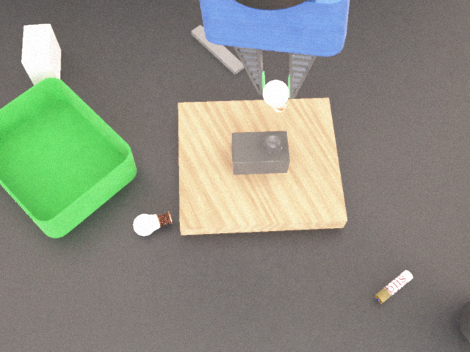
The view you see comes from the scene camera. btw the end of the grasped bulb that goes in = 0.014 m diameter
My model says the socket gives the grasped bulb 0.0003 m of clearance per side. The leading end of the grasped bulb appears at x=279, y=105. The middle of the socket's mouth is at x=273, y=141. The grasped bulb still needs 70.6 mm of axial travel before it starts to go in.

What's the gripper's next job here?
Swing the grasped bulb's back end 10° right and 12° farther from the camera, pivoting on its bottom. Move the grasped bulb 0.16 cm farther from the camera. Then slide it straight in.
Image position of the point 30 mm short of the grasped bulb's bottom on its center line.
x=275, y=92
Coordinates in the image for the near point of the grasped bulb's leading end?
x=278, y=112
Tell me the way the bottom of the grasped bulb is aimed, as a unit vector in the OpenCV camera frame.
[0.17, 0.25, 0.95]
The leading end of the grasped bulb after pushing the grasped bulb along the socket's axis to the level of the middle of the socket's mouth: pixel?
x=272, y=142
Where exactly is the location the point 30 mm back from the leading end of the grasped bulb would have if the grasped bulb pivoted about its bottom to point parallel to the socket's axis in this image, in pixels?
x=282, y=87
